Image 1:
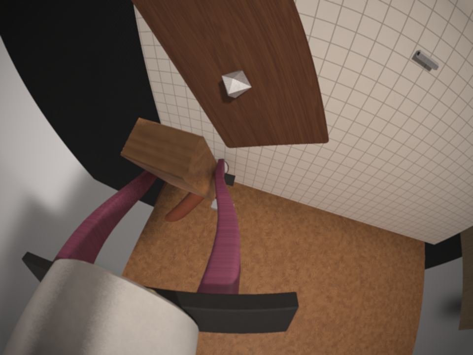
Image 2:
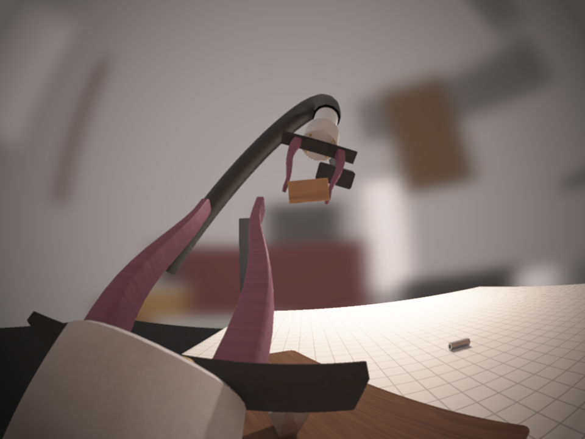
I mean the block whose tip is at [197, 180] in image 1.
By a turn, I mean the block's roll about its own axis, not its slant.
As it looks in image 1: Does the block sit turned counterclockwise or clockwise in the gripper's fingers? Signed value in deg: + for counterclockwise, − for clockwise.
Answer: -20.9
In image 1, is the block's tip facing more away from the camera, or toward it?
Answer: Away
